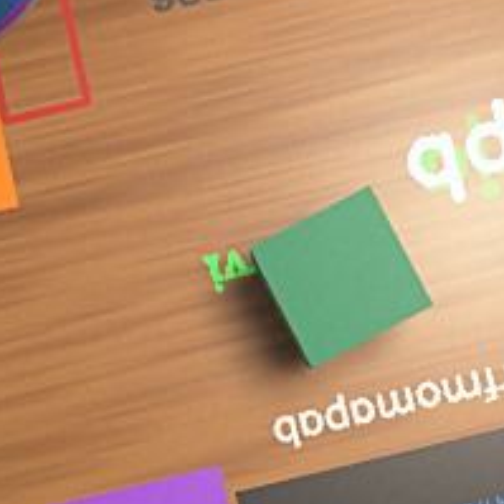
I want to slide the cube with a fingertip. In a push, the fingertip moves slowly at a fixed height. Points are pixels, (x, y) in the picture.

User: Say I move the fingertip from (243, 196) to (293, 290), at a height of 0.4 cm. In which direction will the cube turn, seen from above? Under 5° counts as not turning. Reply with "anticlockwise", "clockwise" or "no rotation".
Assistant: anticlockwise
